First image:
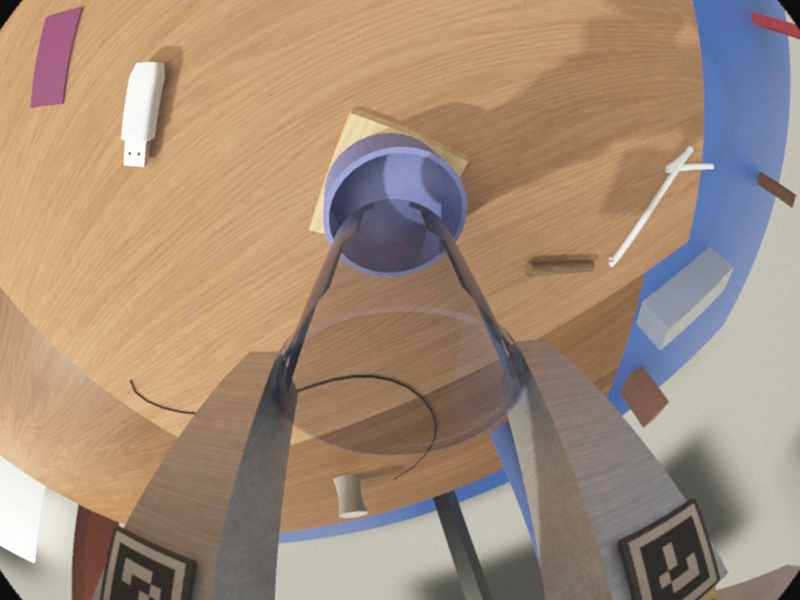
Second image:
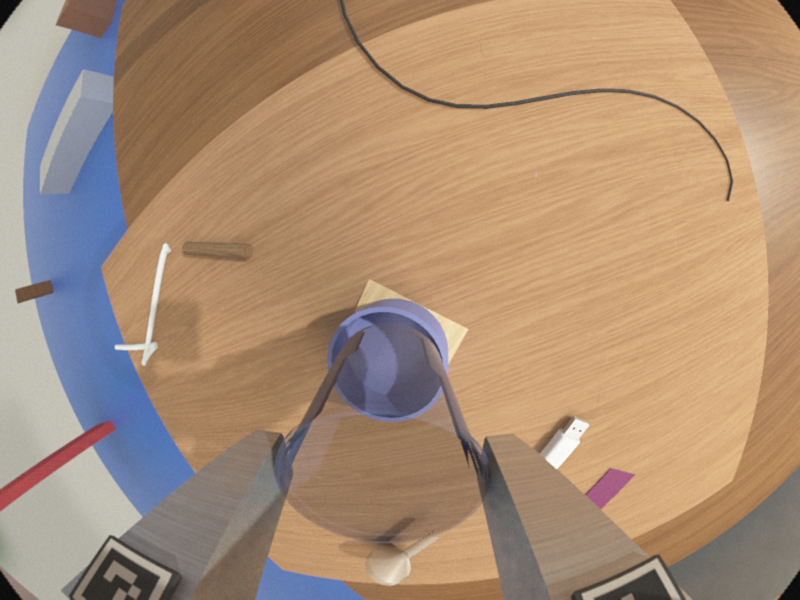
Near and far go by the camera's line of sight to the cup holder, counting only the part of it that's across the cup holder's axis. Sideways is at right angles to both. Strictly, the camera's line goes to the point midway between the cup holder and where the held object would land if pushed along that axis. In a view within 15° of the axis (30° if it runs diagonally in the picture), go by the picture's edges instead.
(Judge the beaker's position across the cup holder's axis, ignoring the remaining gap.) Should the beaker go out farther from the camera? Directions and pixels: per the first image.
No

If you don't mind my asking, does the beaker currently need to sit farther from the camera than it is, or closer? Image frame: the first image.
closer

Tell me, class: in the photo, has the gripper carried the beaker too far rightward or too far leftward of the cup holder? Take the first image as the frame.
It has carried it too far leftward.

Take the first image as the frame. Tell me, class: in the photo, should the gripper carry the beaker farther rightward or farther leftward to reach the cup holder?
It should carry it farther rightward.

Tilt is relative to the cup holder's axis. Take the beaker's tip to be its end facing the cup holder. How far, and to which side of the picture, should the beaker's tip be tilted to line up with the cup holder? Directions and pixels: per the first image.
7° to the left

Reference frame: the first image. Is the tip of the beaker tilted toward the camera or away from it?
away
